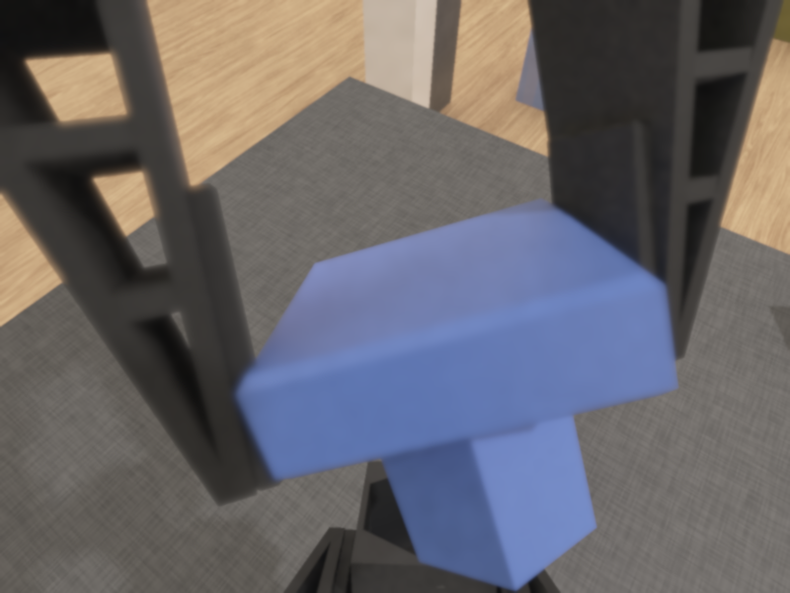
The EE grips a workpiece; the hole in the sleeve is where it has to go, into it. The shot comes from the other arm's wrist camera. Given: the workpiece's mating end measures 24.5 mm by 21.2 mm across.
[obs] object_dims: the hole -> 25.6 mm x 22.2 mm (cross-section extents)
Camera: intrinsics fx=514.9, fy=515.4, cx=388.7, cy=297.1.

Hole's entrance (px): [423, 506]
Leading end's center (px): [497, 507]
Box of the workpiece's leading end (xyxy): [418, 449, 592, 586]
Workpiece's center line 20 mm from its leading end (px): [459, 375]
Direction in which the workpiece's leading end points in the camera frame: [0.29, 0.90, 0.32]
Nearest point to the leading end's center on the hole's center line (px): [423, 401]
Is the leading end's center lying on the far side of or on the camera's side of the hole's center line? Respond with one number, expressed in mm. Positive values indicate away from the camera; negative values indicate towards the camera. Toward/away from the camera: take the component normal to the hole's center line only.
-25.9
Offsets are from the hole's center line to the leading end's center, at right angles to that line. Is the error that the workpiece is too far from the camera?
No
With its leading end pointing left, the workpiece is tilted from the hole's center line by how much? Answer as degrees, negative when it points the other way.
-16
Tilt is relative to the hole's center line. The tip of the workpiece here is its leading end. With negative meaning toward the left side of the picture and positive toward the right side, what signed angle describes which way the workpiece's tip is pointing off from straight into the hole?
+16°
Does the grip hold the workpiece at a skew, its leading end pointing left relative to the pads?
No
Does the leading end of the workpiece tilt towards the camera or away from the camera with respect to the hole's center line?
Away
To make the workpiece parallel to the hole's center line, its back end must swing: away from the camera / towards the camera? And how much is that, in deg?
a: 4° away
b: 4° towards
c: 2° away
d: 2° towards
a
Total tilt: 16°
